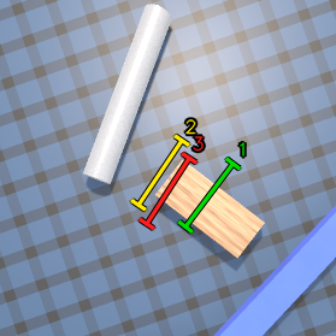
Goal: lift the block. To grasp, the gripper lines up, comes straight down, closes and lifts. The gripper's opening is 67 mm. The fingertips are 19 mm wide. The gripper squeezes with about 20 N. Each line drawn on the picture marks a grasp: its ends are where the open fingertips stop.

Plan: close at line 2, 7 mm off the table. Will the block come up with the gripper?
No
